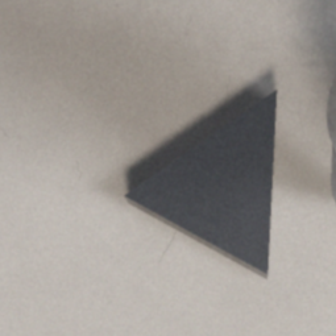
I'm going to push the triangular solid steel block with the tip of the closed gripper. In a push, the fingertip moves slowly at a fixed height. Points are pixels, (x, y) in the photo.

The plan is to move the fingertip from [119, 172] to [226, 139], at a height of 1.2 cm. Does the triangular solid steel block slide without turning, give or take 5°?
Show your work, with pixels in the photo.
In the photo, it goes mostly right.
The center of mass is at [223, 189].
The push's line passes above the center of mass.
Pushing right, above the center of mass, turns it clockwise.
Answer: No.
